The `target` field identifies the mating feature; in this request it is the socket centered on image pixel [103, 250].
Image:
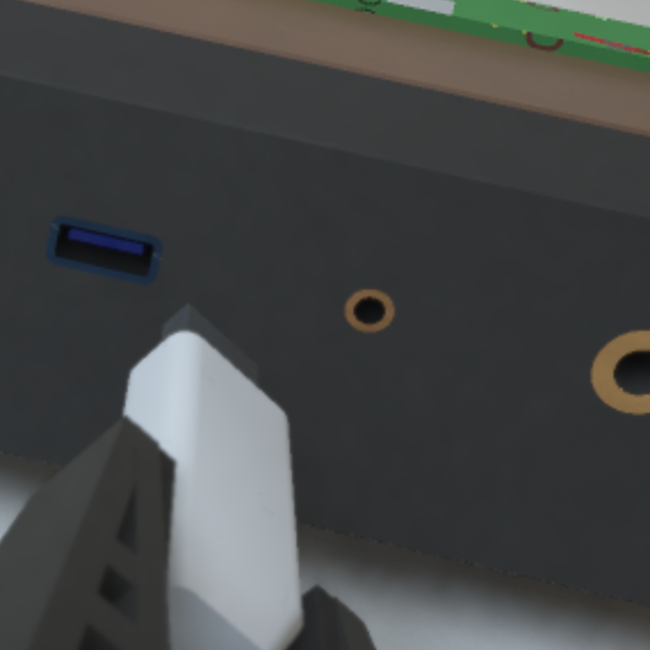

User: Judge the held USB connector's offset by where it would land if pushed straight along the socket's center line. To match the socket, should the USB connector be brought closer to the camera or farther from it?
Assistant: Closer
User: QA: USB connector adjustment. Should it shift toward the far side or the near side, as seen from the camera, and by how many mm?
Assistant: Near side, 4.1 mm
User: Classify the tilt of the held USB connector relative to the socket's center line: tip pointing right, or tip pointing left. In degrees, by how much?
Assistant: Left, 2 degrees
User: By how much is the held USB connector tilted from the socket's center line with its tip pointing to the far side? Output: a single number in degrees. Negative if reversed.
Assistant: +1
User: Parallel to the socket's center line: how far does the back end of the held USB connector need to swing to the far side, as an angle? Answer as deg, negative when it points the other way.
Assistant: +1
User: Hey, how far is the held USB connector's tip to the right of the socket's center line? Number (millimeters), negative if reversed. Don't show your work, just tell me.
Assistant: +15.4
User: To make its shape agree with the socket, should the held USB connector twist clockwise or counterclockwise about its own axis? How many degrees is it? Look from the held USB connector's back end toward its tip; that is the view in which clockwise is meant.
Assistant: Counterclockwise, 33 degrees
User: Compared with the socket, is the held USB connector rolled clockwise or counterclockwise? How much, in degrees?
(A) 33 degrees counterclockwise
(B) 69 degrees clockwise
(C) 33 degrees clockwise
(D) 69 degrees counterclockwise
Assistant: C
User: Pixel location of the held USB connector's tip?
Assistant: [210, 345]
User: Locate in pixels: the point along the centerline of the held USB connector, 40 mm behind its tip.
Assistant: [202, 568]
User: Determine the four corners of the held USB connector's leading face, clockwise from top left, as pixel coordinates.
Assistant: [162, 325], [188, 301], [259, 366], [232, 388]
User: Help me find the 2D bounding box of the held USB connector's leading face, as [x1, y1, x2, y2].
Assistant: [162, 301, 259, 388]
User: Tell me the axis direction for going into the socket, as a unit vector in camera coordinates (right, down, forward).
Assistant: [0.13, -0.36, 0.93]
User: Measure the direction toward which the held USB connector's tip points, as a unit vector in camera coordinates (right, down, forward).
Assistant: [0.09, -0.35, 0.93]
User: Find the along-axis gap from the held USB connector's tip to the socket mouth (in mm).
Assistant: 10.6 mm
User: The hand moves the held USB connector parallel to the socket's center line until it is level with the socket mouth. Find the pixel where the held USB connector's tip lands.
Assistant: [215, 303]
